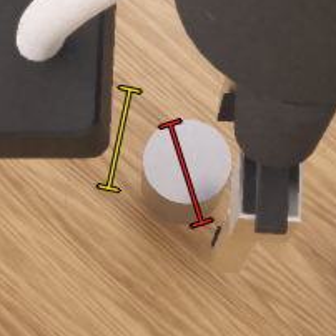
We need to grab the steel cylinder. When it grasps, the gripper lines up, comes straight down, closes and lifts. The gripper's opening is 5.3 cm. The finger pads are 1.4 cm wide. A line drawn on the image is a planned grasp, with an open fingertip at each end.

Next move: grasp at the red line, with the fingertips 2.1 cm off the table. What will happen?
It's held firmly, and lifts cleanly.
